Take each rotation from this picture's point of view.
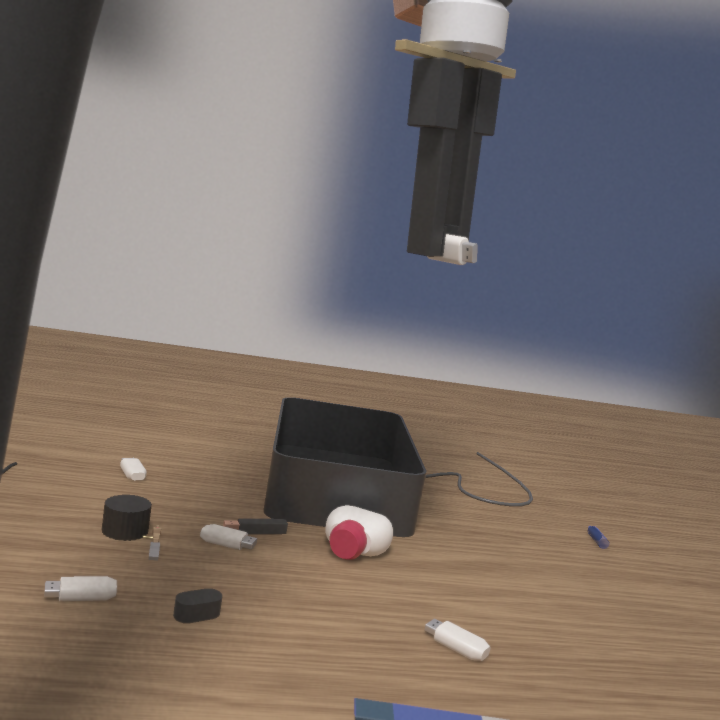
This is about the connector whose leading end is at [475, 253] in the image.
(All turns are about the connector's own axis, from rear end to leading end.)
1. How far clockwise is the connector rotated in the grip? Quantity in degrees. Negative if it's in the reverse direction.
-11.0
